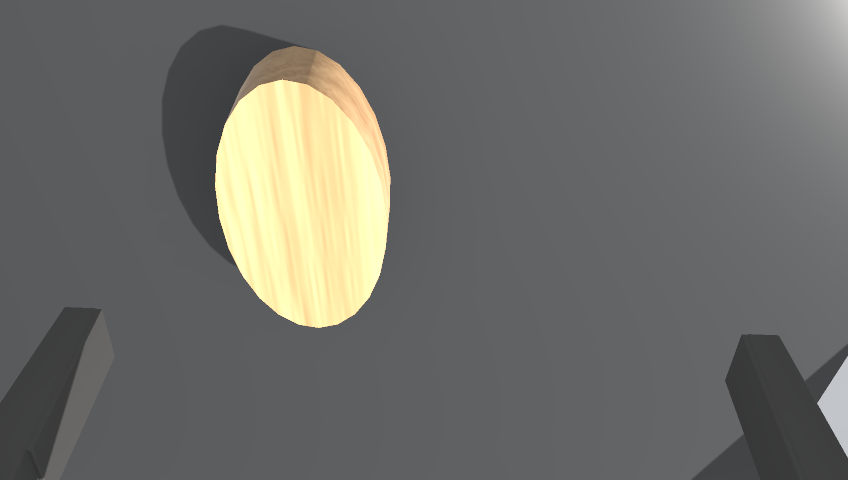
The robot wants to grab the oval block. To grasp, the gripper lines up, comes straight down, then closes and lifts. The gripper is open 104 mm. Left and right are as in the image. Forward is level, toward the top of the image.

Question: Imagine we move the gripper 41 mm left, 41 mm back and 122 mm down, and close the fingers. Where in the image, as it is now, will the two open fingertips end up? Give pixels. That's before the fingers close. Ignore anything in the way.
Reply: (136, 156) and (467, 169)

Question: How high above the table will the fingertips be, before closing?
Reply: 8 mm

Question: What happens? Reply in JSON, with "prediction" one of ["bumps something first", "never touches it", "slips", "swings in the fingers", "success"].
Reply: {"prediction": "success"}
